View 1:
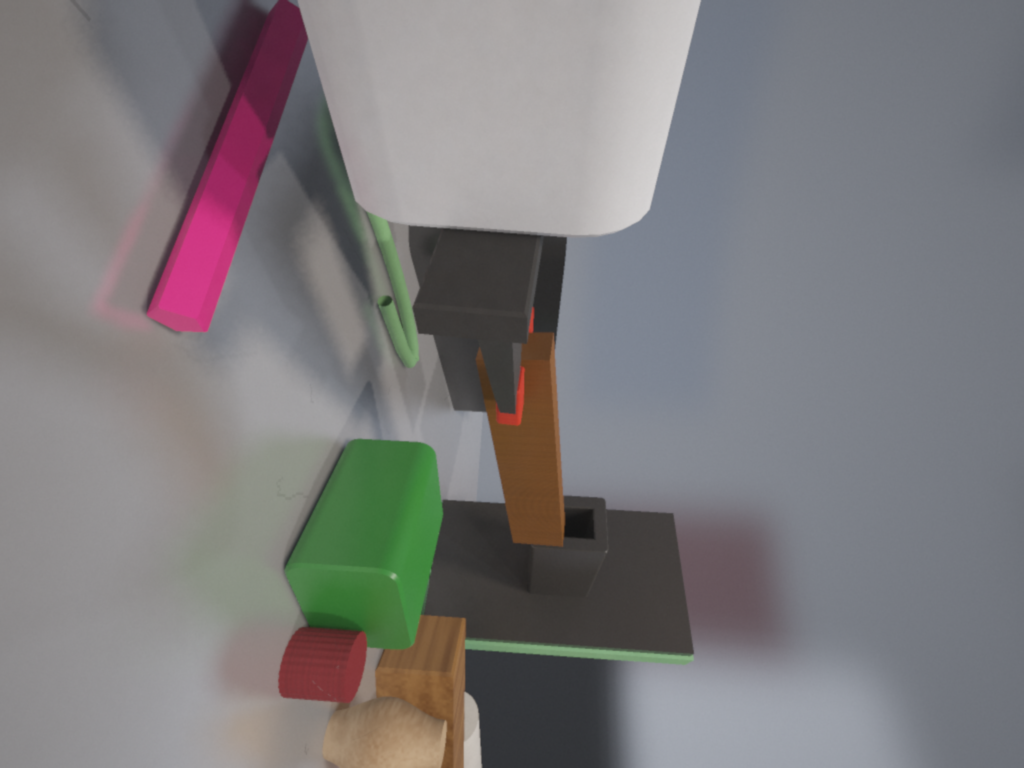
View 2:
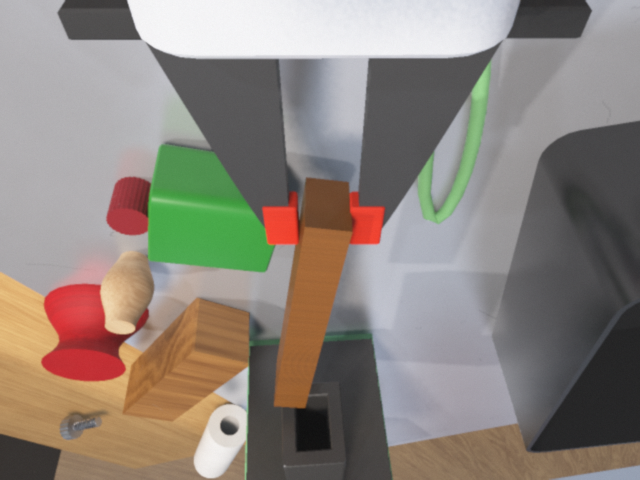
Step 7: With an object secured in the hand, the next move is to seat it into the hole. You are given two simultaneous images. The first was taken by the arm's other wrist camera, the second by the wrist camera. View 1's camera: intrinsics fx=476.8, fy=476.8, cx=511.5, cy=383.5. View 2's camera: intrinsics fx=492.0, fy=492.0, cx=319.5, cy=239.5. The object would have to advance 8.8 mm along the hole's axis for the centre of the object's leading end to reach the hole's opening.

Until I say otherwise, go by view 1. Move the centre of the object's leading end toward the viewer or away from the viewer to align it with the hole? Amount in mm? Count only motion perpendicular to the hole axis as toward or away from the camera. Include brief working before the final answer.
View 1: tip at [539, 530], hole at [569, 521]
View 2: tip at [290, 383], hole at [312, 421]
Let g be the gap along the axis, d the offset away from view 1's camera, and s the offset to the right in view 1
s ≈ -12.6 mm
In view 1 it looks -7.3 mm out along the axis: 0.38 g + 0.92 d + 0.07 s = -7.3
In view 2 it looks -8.6 mm across the axis (right is positive): 0.99 d - 0.15 s = -8.6
Solving: g = 8.8 mm, d = -10.6 mm
So: Away, 10.6 mm
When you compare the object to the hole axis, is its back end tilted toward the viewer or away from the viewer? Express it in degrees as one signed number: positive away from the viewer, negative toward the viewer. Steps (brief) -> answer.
If it were straight, the object would be seen about 21° from end-on
It's seen about 30° from end-on
Its back end leans 30 - 21 = 9° away from the viewer, so its tip points toward the viewer
So: +9
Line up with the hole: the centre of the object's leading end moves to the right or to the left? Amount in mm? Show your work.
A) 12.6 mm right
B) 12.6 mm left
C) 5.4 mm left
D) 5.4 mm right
Tip at [539, 530], hole at [569, 521]
Gap along the axis ≈ 8.8 mm
Pushed straight in, it lands at [538, 538]
Its miss has a component of 27.7 px to the left
Scale that way ≈ 2.2 px/mm
Offset = 27.7 / 2.2 = 12.6 mm
So: A
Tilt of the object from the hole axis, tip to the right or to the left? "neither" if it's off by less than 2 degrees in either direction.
Right
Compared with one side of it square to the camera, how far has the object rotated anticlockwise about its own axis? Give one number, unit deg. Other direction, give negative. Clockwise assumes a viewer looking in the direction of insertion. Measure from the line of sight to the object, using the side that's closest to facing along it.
-12
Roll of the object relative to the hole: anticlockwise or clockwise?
Clockwise
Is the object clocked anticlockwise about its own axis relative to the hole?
No
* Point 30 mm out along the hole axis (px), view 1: [575, 493]
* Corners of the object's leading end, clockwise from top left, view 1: [517, 516], [564, 519], [562, 546], [513, 542]
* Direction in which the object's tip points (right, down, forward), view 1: [0.11, 0.73, 0.67]
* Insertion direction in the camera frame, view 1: [0.01, 0.61, 0.79]
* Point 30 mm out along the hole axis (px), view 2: [311, 396]
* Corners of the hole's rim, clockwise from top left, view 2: [294, 396], [327, 394], [331, 448], [296, 450]
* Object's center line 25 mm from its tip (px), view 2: [296, 352]
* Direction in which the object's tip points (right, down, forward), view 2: [-0.14, 0.70, 0.70]
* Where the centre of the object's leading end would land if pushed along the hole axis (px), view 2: [291, 391]
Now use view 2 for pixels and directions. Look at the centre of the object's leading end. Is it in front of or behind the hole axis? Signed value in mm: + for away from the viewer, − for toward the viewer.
+14.5
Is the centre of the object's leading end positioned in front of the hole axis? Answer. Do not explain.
No
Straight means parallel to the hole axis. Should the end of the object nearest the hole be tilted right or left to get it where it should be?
right
